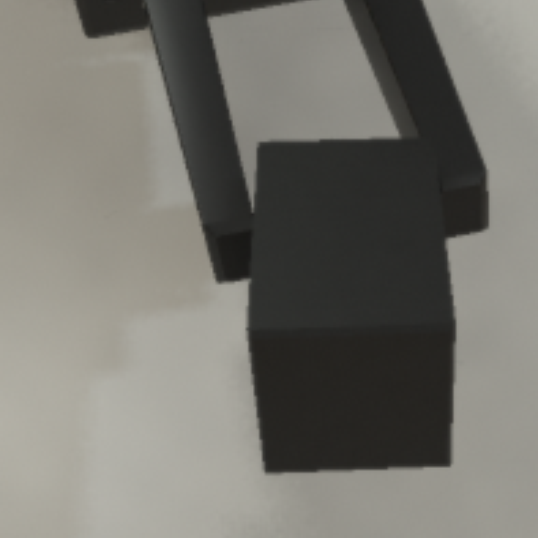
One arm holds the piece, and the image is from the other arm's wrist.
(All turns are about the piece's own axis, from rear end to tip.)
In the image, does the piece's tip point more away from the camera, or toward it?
Toward
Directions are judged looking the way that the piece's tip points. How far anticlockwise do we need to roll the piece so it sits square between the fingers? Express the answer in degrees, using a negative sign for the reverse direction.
-5
